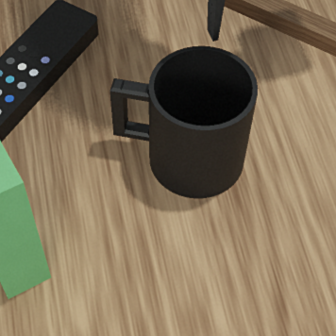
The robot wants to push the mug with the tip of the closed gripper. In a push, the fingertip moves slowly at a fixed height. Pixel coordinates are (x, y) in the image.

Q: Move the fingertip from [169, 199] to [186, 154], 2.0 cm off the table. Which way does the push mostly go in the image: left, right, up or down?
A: up

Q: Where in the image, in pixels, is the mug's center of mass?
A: [190, 128]

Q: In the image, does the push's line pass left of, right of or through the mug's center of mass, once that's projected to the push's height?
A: Through it

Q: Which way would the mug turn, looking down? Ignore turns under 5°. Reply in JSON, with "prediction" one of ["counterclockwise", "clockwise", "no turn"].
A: {"prediction": "no turn"}
